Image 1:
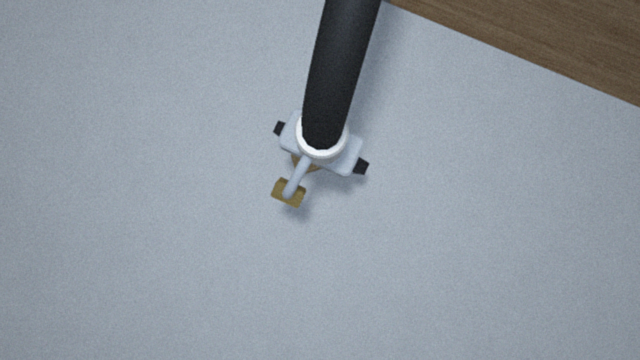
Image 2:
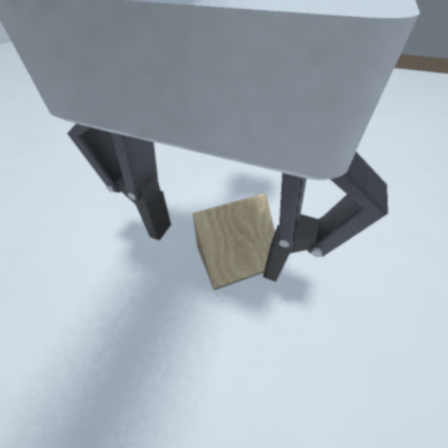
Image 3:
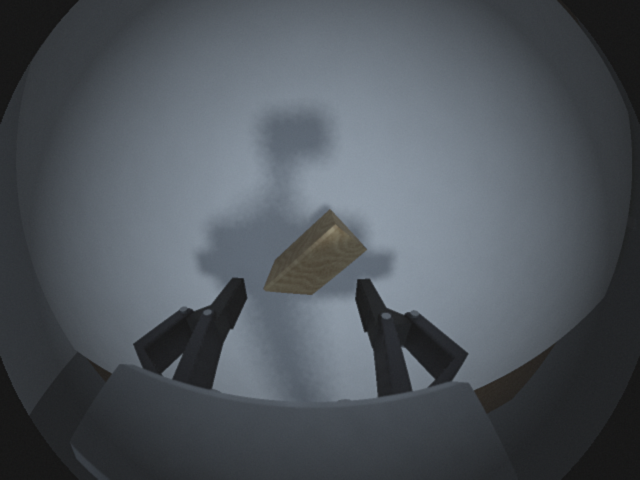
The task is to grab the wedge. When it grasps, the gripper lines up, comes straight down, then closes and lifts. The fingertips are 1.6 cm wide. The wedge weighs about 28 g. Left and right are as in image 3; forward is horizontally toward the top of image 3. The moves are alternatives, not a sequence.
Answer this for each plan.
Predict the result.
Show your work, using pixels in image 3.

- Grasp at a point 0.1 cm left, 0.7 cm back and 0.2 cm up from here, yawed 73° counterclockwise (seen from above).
Open fingertips: (287, 337) and (314, 251)
Their height above the table: 2.5 cm
Way in: a finger hits the wedge at (300, 257).
Answer: A finger hits the wedge on the way in.

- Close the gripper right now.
Open fingertips: (245, 288) and (355, 289)
Their height above the table: 2.3 cm
Way in: clear.
The fingers overlap it by 1.4 cm from their tips.
They meet a corner or a slope.
That's too steep for friction to hold.
Answer: It slips out of the fingers as they lift.
